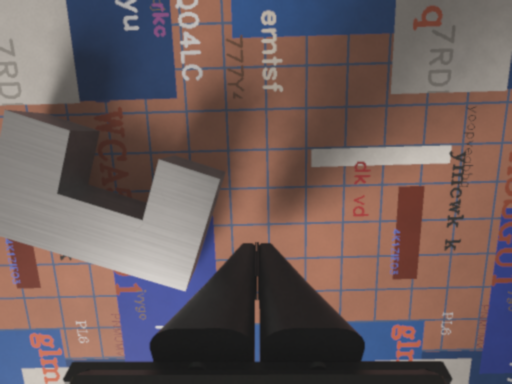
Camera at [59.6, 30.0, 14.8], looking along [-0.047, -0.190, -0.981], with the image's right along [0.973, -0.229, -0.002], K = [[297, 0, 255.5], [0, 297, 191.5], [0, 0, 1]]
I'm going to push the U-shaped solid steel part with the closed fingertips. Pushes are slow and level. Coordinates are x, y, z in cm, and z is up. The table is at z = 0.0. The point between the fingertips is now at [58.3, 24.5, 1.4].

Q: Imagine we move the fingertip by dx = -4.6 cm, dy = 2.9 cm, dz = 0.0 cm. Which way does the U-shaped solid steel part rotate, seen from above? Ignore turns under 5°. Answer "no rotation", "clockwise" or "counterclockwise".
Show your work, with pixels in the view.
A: The push goes from [256, 253] to [148, 218].
In the view, it goes mostly left.
The center of mass is at [111, 206].
The push's line passes through the center of mass.
Pushing left, through the center of mass, slides it with almost no turn.
Answer: no rotation

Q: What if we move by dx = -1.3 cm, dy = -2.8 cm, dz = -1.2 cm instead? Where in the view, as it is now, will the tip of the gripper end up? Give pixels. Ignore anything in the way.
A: [244, 297]

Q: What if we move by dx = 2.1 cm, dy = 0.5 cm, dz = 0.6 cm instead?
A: [299, 238]

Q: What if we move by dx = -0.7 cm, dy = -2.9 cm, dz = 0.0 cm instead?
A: [256, 310]
